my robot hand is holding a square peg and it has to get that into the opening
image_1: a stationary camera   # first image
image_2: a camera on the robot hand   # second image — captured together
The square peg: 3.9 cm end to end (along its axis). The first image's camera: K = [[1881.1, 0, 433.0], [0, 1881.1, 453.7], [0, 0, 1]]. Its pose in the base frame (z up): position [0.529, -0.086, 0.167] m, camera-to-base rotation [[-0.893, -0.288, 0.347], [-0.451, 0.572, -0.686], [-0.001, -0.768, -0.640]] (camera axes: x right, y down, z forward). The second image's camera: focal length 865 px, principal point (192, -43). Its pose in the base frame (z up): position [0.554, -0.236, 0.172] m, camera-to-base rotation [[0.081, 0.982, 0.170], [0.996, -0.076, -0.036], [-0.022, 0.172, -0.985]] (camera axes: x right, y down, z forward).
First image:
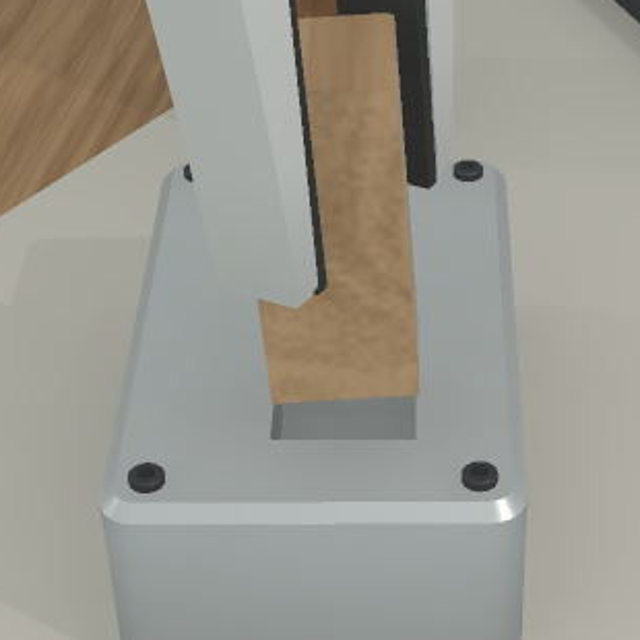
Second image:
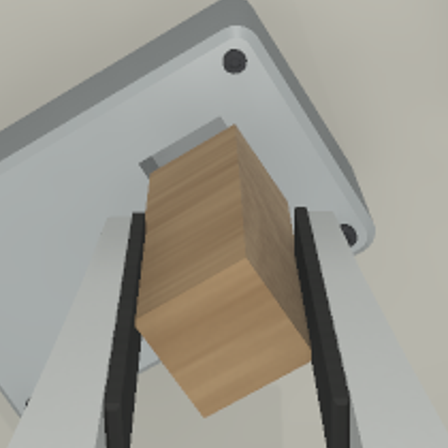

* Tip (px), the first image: (346, 356)
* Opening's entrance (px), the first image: (345, 394)
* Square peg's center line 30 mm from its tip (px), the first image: (322, 129)
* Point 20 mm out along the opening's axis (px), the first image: (340, 257)
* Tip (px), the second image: (219, 187)
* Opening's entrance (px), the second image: (204, 178)
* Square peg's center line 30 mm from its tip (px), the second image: (223, 296)
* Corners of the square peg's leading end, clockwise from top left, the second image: (150, 173), (234, 123), (287, 201), (203, 248)
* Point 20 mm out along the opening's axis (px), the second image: (203, 232)
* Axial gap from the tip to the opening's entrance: 8 mm
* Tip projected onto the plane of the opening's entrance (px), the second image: (218, 167)
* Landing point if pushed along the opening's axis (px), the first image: (348, 411)
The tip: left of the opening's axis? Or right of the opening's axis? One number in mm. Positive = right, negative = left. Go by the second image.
3
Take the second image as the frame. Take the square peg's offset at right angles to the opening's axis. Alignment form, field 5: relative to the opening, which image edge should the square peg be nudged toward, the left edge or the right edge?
Left edge
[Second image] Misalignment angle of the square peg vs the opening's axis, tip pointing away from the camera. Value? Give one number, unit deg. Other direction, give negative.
-4
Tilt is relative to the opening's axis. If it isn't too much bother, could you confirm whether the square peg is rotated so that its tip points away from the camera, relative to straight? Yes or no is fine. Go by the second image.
No
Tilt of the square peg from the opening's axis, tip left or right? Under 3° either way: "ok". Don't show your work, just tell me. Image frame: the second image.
ok
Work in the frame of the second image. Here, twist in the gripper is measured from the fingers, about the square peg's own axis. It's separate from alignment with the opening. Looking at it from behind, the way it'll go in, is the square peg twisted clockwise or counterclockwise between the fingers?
counterclockwise
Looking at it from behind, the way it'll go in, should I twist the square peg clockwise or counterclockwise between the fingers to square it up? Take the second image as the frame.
clockwise
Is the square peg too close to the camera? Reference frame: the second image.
Yes.
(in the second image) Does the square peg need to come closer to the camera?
No.
